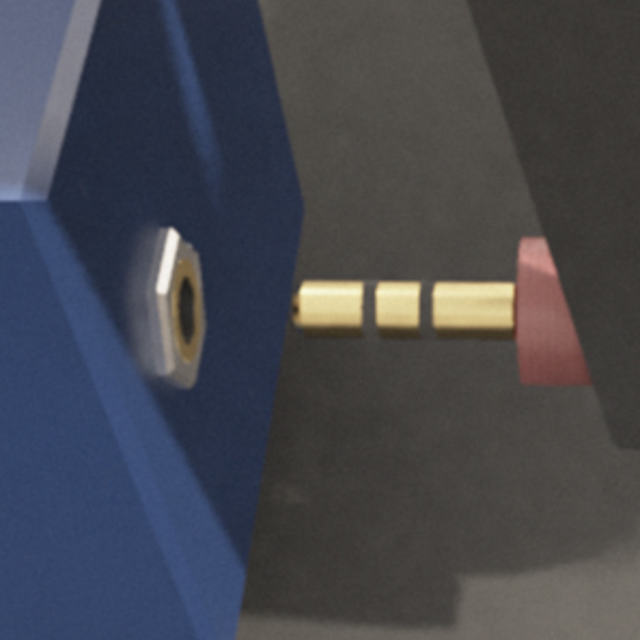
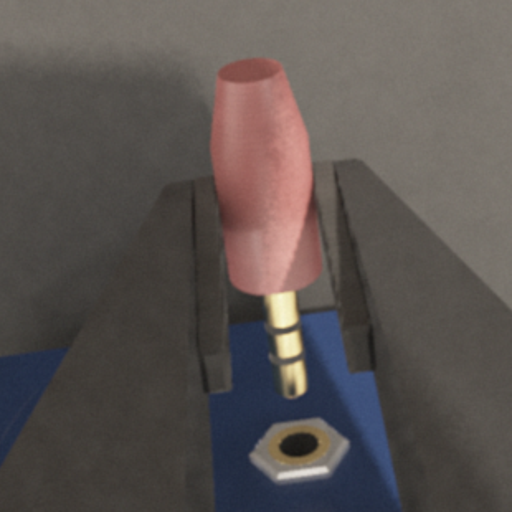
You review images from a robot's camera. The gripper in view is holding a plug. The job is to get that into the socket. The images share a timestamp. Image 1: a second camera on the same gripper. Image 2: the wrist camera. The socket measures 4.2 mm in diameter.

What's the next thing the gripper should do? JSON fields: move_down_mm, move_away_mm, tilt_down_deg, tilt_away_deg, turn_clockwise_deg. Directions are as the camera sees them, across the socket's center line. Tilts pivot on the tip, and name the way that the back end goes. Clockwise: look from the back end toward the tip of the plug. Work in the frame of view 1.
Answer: {"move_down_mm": 0.2, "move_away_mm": 0.2, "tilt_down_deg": 0, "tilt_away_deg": 0, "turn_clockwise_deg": 0}
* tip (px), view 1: [297, 309]
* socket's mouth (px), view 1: [186, 310]
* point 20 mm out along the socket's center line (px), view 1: [507, 314]
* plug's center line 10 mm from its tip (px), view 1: [458, 311]
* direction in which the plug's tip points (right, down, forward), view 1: [-1.00, -0.01, 0.01]
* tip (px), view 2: [291, 390]
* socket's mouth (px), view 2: [299, 445]
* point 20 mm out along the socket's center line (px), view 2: [277, 277]
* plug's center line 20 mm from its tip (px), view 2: [268, 215]
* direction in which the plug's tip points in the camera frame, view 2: [0.10, 0.90, 0.43]
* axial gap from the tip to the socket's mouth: 7.0 mm
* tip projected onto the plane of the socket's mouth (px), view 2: [299, 446]
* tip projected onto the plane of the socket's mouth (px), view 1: [185, 308]
